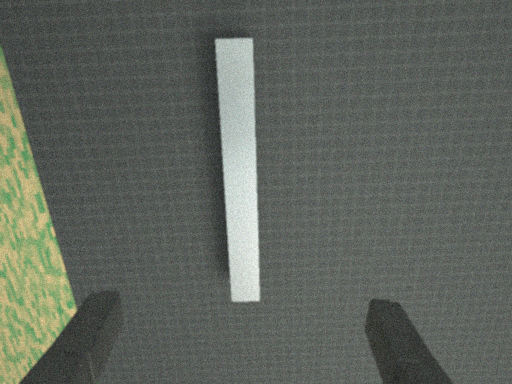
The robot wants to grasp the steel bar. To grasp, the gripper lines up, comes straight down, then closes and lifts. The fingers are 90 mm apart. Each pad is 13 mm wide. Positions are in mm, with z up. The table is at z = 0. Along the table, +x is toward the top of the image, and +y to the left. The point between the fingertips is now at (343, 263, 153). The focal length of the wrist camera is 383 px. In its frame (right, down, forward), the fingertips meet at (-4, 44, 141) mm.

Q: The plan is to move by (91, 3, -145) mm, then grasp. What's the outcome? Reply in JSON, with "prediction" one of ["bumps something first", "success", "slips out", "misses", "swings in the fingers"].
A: {"prediction": "swings in the fingers"}

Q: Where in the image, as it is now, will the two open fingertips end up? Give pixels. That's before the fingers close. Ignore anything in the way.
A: (171, 31) and (316, 38)

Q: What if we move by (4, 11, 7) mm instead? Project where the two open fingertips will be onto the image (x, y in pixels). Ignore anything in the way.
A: (83, 311) and (342, 319)

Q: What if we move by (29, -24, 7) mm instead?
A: (179, 248) and (457, 257)
